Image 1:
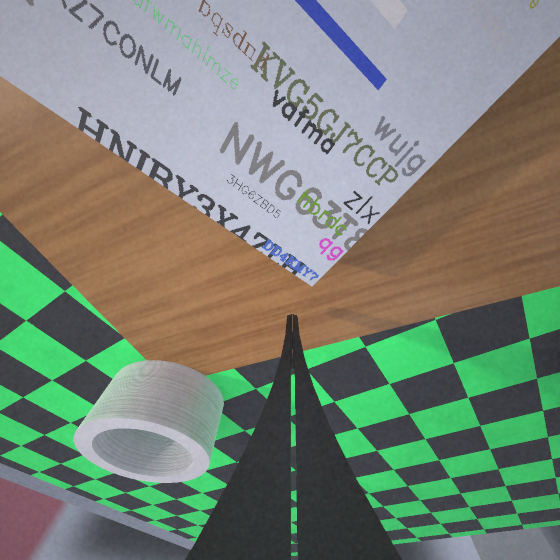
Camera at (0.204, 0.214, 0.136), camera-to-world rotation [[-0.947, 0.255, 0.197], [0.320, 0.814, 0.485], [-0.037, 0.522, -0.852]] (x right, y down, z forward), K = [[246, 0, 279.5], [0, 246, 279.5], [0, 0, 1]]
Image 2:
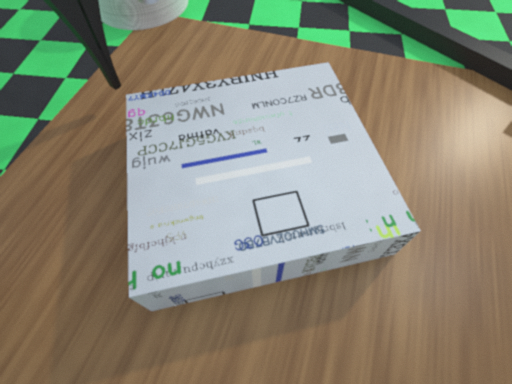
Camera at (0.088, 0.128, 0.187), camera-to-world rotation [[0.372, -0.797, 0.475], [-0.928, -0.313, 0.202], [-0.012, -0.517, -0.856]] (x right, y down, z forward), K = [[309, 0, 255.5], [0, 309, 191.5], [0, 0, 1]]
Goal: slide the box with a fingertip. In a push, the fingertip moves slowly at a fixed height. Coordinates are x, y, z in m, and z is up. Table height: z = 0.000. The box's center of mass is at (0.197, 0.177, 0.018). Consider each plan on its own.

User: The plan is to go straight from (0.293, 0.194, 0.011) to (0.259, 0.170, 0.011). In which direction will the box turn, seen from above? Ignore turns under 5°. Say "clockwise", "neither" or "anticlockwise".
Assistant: clockwise

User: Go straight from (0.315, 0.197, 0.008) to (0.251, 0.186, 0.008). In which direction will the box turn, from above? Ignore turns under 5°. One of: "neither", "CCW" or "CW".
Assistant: neither

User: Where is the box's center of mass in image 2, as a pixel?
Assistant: (252, 169)
